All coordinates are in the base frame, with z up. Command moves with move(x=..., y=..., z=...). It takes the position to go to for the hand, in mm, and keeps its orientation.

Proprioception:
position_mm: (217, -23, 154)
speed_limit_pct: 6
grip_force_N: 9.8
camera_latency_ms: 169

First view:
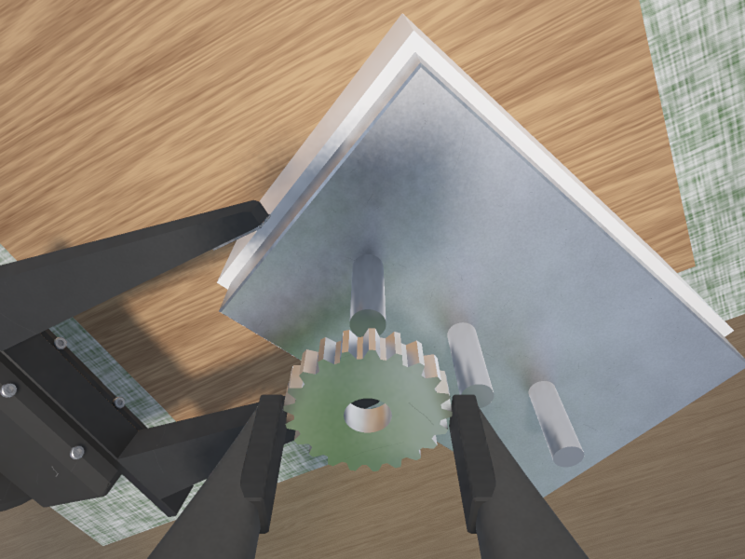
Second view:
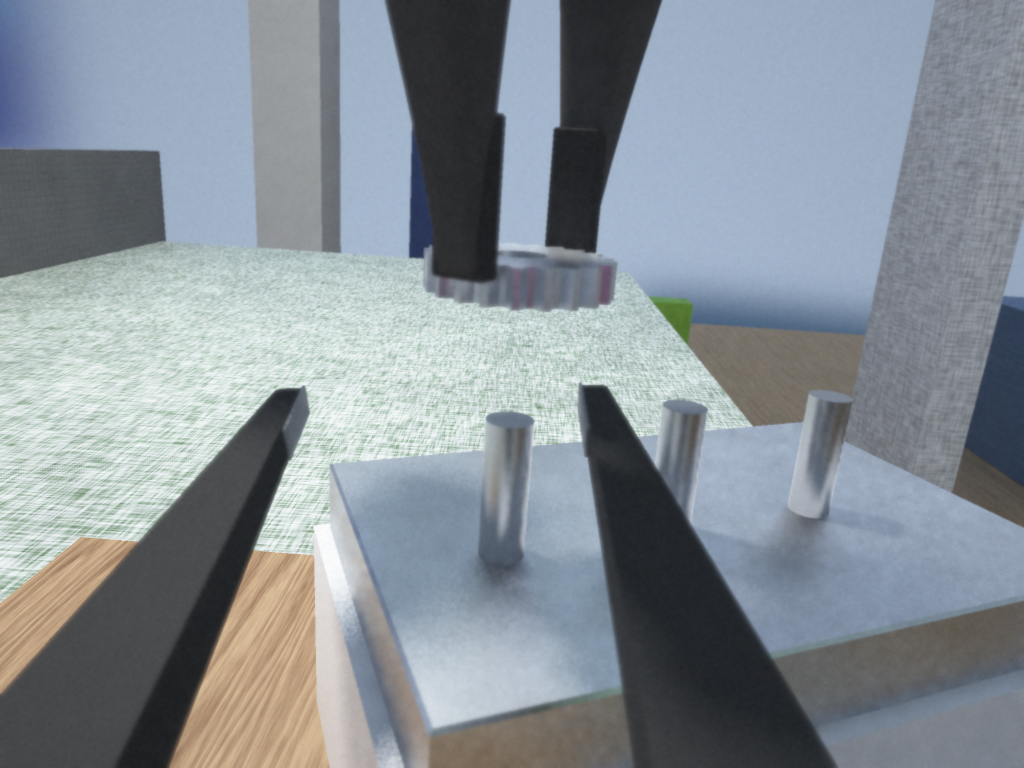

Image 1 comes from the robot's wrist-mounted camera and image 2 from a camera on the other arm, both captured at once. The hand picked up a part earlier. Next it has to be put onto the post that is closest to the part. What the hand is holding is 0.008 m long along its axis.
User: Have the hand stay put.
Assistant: move(x=217, y=-23, z=154)
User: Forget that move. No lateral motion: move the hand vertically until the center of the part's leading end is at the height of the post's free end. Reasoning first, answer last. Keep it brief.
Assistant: Now at (217, -23, 154)
Move by (0, 0, -29)
x: 217 + 0 = 217
y: -23 + 0 = -23
z: 154 - 29 = 125
Final answer: move(x=217, y=-23, z=125)
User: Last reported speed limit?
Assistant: 6%
